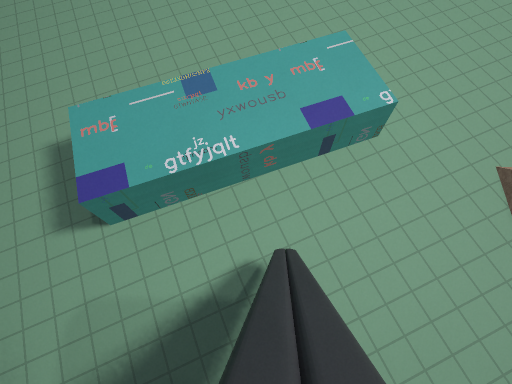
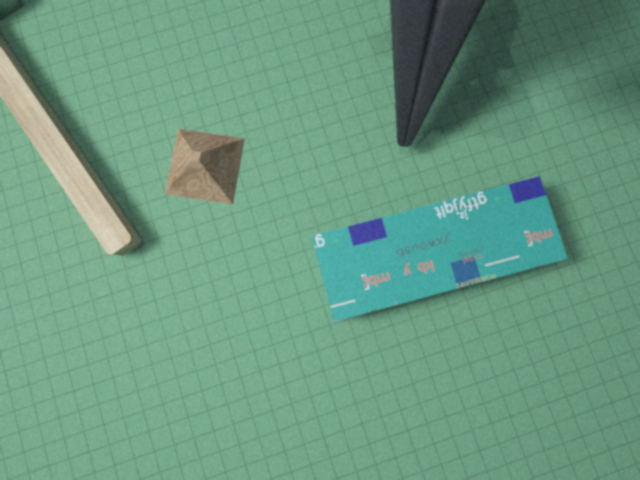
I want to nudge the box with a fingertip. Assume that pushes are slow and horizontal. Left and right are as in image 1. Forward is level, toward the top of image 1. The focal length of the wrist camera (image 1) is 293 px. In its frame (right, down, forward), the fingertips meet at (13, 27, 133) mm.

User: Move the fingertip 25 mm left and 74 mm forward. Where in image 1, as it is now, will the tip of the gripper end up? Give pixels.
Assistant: (235, 122)

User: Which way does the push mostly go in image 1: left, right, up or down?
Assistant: up

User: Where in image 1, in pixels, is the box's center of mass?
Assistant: (233, 122)

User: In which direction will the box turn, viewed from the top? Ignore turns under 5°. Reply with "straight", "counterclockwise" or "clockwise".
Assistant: straight
